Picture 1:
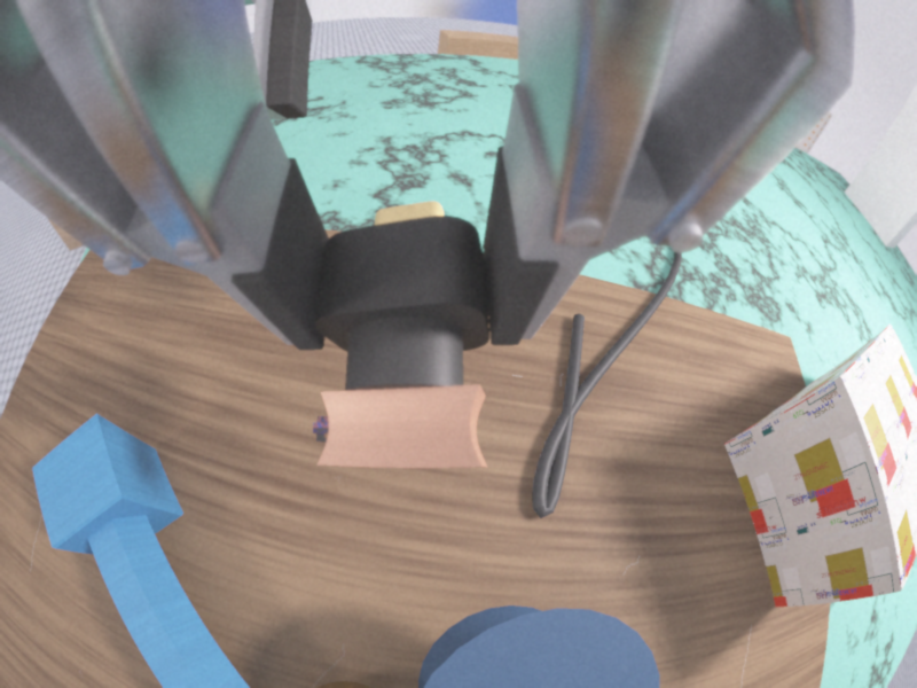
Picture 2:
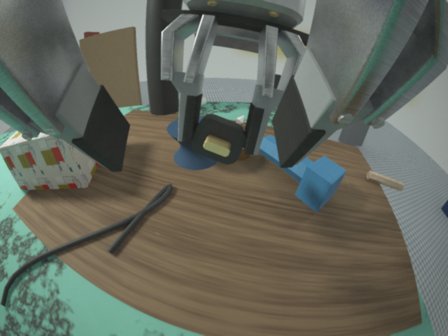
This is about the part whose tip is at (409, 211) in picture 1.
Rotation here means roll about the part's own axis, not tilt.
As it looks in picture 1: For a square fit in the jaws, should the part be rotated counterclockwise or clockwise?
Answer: clockwise
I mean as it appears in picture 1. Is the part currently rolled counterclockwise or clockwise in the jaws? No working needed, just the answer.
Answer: counterclockwise
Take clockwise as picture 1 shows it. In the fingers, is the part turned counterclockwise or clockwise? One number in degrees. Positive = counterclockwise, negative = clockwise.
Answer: 12
